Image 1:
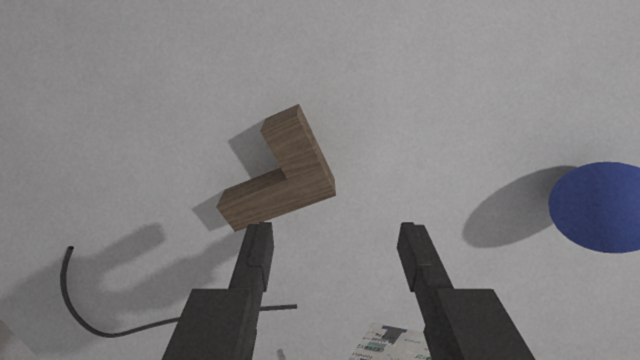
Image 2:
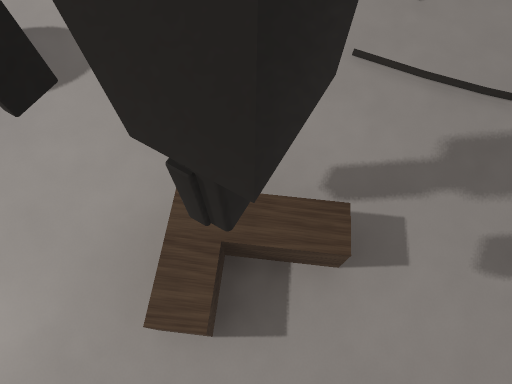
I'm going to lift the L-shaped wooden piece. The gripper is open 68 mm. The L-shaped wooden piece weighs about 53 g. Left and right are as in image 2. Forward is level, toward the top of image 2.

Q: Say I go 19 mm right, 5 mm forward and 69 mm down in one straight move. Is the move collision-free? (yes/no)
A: no
